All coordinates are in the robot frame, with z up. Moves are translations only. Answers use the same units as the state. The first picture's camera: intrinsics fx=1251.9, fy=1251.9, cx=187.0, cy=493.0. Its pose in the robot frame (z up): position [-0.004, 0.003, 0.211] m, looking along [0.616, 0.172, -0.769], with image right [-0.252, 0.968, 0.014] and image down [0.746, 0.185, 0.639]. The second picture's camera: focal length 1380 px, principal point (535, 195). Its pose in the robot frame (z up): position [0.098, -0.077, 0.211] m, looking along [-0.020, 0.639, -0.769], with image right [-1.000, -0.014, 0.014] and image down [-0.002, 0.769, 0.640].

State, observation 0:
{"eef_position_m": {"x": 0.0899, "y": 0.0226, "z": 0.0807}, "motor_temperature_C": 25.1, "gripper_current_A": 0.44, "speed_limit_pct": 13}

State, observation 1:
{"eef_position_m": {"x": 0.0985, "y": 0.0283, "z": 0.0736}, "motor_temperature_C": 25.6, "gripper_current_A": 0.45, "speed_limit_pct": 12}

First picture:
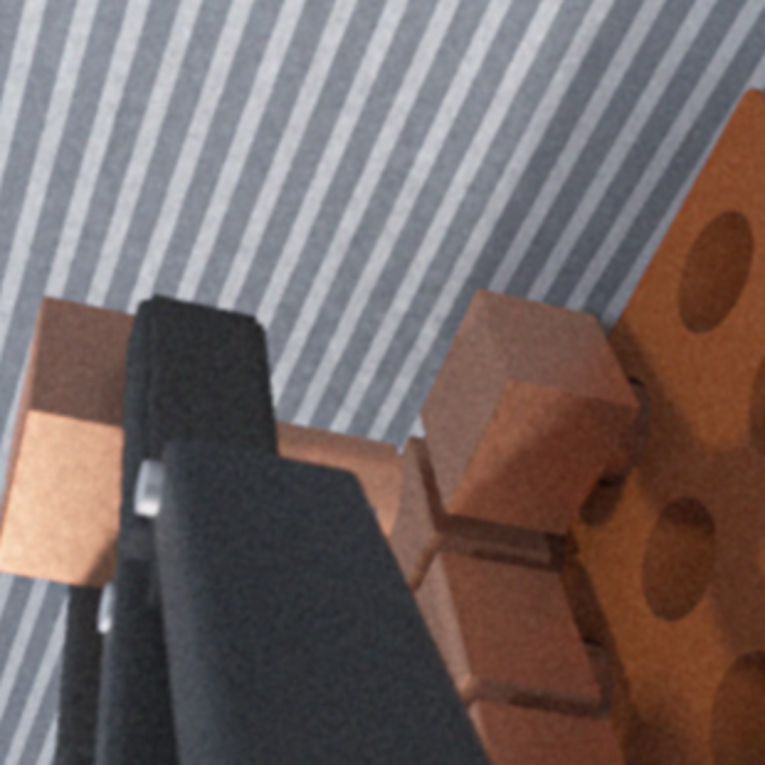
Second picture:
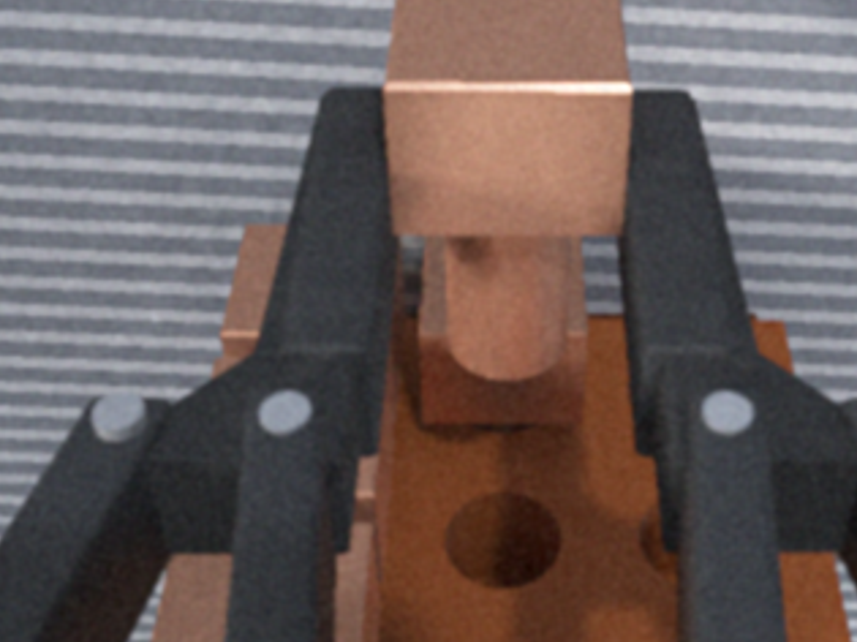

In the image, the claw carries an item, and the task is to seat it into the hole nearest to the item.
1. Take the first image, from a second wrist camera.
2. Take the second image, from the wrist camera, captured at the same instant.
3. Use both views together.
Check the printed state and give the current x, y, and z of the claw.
{"x": 0.0985, "y": 0.0283, "z": 0.0736}
